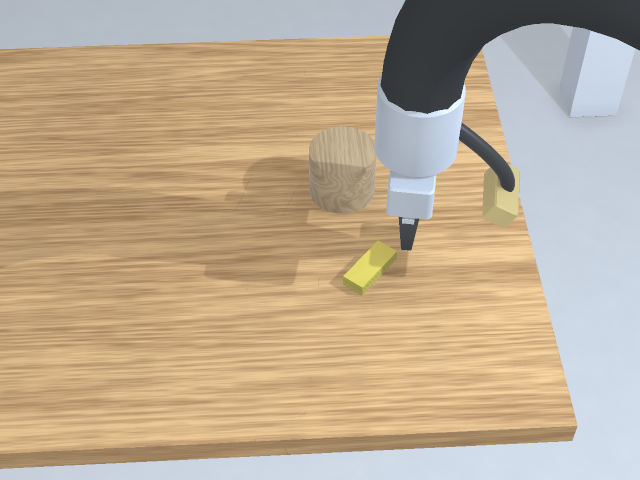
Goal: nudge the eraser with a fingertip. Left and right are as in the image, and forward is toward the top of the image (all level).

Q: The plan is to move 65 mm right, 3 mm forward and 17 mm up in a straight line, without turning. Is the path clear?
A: Yes
